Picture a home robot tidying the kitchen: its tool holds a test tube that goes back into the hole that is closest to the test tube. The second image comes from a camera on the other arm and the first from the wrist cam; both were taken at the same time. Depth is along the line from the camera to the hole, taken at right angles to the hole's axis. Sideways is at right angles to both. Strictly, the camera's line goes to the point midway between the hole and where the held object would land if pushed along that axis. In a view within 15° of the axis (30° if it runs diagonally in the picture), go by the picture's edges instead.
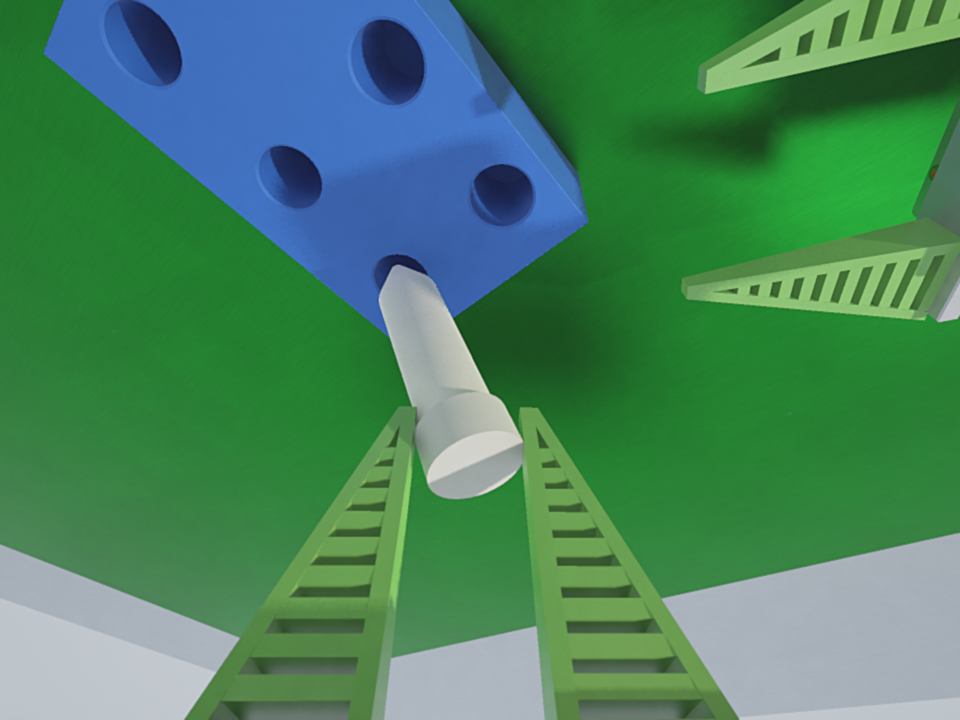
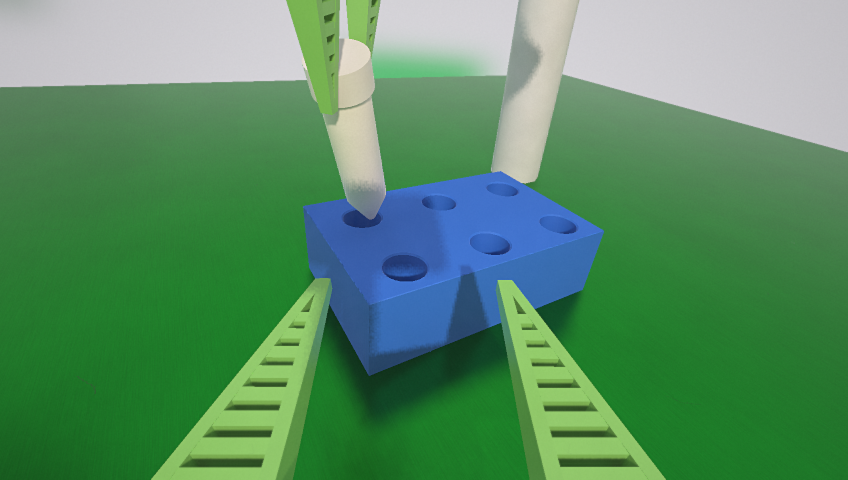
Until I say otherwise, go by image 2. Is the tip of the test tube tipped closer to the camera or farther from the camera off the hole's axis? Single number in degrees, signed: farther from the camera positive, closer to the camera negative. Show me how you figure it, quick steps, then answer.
If it were straight, the test tube would be seen about 61° from end-on
It's seen about 39° from end-on
Its back end leans 61 - 39 = 22° closer to the camera, so its tip points farther from the camera
Final answer: 22
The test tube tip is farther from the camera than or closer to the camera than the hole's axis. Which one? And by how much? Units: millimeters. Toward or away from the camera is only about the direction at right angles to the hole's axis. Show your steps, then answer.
Image 2: tip at (371, 215), hole at (362, 217)
Image 1: tip at (397, 271), hole at (400, 280)
Let g be the gap along the axis, d the offset away from image 2's camera, and s the offset to the right in image 2
s ≈ 4.6 mm
In image 2 it looks 0.8 mm out along the axis: 0.87 g + 0.49 d - 0.01 s = 0.8
In image 1 it looks -2.1 mm across the axis (right is positive): -0.74 d - 0.67 s = -2.1
Solving: g = 1.7 mm, d = -1.3 mm
Final answer: closer, 1.3 mm
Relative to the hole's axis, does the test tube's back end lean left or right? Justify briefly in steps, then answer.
Tip at (371, 215)
50 mm back along its center line: (355, 143)
If it were straight, that would be at (371, 122)
The difference has a component of 15.9 px left
At about 2.25 px/mm, that's 15.9 / 2.25 = 7.1 mm
Its back end leans asin(7.1 / 50) = 8° that way, so its tip points right
Final answer: left
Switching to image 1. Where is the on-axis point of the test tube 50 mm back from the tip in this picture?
(433, 358)
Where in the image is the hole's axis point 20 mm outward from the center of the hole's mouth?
(388, 311)
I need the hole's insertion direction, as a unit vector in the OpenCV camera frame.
[0.08, -0.66, 0.75]
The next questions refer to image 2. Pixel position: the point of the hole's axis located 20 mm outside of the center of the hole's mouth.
(361, 183)
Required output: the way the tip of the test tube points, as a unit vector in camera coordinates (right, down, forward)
[0.03, 0.57, 0.82]
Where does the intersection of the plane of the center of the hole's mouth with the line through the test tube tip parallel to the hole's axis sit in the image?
(371, 218)
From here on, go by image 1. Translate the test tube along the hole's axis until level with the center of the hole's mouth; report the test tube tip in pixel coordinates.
(398, 268)
